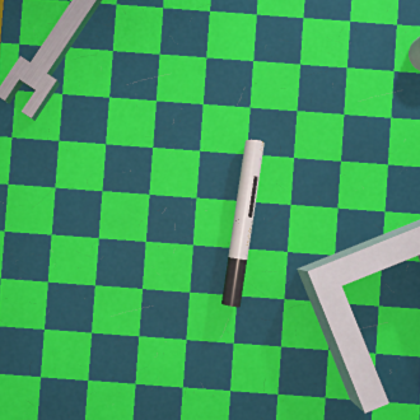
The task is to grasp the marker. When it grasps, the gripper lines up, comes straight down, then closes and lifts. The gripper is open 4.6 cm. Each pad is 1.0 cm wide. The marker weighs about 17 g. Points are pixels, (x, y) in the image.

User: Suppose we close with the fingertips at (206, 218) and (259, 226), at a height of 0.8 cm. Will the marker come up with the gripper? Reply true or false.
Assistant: true
